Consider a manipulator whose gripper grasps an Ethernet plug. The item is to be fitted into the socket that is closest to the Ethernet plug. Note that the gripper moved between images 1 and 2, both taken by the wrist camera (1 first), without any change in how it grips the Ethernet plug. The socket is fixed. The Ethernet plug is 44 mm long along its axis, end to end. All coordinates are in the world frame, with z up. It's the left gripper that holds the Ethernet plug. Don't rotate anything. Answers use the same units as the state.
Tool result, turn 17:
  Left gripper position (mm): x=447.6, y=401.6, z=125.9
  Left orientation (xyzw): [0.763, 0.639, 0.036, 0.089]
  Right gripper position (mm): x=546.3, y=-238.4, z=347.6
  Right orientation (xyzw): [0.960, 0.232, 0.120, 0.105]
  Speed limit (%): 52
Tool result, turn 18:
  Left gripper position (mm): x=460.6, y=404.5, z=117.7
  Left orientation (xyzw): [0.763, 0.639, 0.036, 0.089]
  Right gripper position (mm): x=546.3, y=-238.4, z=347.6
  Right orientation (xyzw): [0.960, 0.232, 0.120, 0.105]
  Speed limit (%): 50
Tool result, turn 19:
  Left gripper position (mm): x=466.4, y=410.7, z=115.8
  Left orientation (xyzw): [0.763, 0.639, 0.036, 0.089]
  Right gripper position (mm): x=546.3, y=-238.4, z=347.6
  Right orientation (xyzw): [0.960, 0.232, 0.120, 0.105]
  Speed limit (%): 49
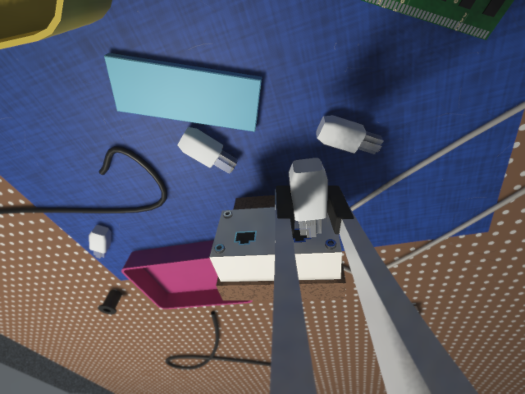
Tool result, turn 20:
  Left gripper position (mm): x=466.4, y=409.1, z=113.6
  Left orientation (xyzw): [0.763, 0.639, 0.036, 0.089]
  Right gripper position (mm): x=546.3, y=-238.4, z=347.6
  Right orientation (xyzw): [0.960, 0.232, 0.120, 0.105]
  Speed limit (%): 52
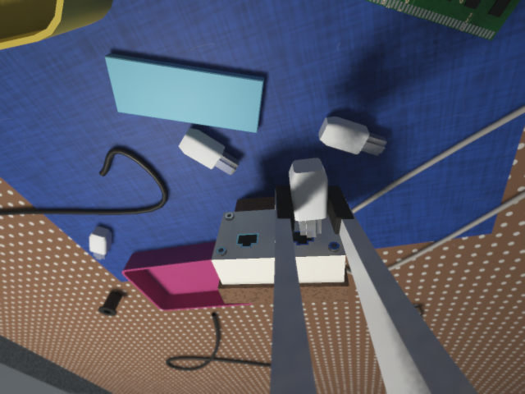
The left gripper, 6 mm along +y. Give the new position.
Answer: x=466.4, y=415.1, z=113.6
